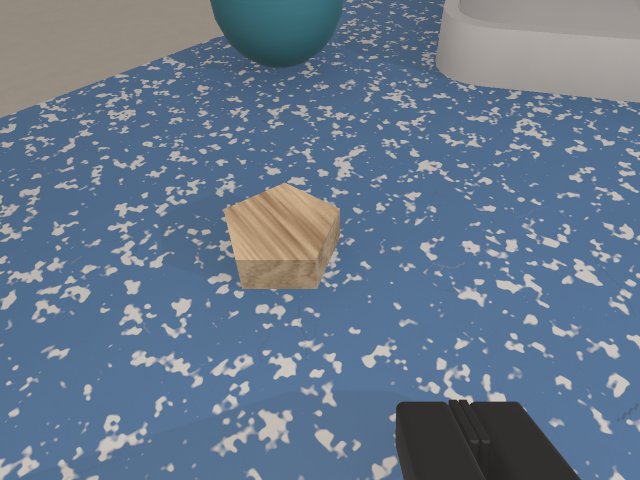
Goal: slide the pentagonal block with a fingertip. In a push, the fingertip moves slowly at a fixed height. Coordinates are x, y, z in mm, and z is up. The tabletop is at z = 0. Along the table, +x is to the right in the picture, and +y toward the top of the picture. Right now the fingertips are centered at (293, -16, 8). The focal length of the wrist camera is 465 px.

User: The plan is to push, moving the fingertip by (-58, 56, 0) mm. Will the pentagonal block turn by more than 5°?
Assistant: Yes.
